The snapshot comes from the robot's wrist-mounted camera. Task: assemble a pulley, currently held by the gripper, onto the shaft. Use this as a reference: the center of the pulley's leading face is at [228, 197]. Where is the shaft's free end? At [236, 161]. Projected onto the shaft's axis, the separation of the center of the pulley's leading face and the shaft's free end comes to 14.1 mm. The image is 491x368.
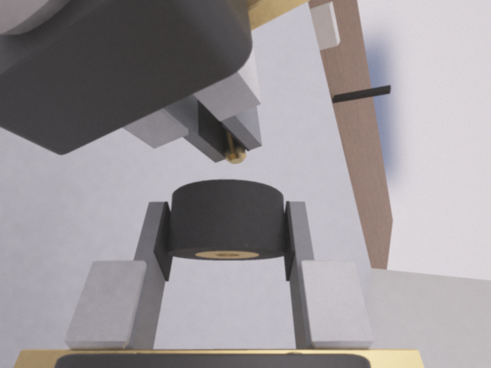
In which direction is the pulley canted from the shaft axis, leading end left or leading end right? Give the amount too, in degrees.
10 degrees right

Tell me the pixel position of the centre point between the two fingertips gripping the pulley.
[228, 218]

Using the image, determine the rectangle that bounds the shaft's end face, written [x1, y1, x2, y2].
[230, 158, 243, 164]

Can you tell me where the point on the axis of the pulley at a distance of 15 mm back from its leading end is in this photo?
[227, 236]

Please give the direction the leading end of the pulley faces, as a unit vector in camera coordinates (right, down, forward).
[0.00, -0.95, 0.32]

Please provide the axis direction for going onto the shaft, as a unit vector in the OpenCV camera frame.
[-0.18, -0.93, 0.32]

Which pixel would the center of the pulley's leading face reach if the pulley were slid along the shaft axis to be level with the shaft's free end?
[222, 163]

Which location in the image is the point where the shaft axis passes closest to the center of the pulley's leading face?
[242, 194]
